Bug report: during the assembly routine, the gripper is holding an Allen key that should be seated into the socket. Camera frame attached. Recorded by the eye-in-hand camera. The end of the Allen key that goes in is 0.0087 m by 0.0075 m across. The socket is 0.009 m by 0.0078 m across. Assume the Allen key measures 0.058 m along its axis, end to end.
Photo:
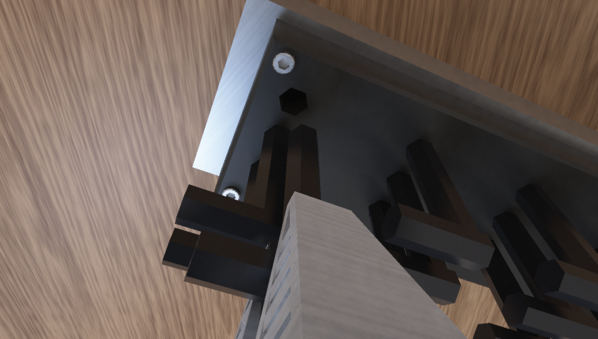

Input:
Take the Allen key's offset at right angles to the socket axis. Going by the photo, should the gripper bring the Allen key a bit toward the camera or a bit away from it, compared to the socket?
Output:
A bit toward the camera, 6.0 mm.

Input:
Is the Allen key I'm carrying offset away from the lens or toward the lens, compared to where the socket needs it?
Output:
It's offset away from the lens.

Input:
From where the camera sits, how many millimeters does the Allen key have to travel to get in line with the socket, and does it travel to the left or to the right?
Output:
3.2 mm, to the left
